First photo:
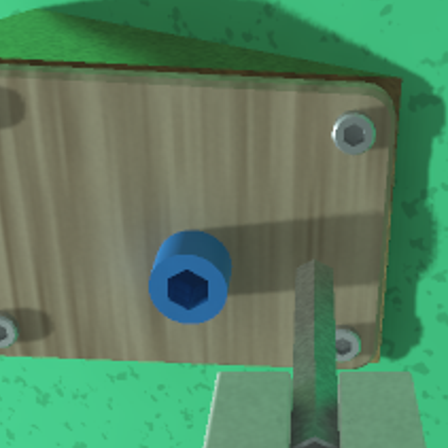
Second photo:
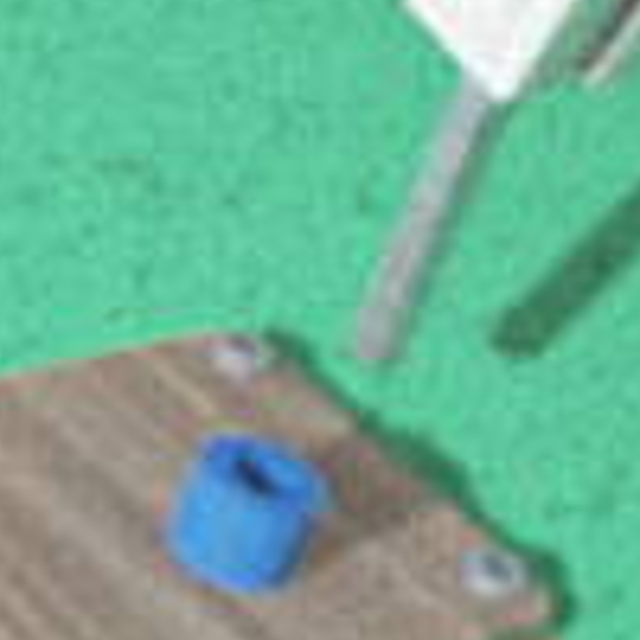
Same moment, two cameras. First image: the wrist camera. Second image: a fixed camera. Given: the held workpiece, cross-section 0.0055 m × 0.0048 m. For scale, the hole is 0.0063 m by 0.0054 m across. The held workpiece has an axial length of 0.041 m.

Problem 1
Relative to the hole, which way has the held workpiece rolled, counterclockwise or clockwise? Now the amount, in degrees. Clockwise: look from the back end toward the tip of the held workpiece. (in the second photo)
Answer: 2° counterclockwise
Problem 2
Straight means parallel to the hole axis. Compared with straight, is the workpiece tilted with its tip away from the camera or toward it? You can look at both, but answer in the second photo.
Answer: It's tilted with its tip toward the camera.
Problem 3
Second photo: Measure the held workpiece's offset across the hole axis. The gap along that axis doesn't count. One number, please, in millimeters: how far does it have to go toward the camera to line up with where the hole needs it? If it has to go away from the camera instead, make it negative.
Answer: +17 mm
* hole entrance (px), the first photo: (187, 290)
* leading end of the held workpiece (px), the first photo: (314, 277)
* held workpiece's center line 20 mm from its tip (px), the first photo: (314, 353)
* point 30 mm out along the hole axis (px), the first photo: (156, 415)
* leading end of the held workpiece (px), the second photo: (376, 354)
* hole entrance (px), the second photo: (264, 474)
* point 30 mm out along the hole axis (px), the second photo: (404, 162)
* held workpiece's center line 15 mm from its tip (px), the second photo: (441, 204)
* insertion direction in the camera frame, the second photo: [-0.36, 0.85, 0.39]
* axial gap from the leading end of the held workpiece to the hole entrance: 5 mm
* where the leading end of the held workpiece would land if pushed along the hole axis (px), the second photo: (355, 401)
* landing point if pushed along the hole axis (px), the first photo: (315, 260)
